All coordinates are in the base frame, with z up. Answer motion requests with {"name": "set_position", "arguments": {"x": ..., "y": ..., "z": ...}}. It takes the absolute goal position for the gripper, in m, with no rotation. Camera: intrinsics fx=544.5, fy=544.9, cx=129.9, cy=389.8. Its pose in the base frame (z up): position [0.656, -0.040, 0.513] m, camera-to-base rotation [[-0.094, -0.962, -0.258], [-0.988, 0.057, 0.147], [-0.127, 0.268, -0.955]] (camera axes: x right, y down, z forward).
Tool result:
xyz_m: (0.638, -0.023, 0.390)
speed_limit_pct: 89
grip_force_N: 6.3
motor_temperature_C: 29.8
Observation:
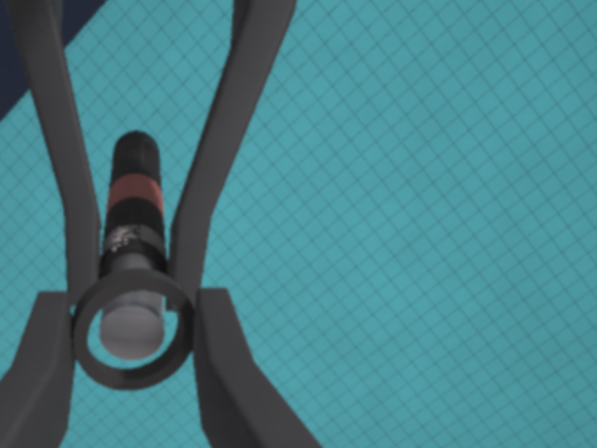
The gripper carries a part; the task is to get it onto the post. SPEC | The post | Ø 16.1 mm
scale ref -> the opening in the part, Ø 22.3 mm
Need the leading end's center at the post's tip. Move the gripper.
{"name": "set_position", "arguments": {"x": 0.635, "y": -0.022, "z": 0.384}}
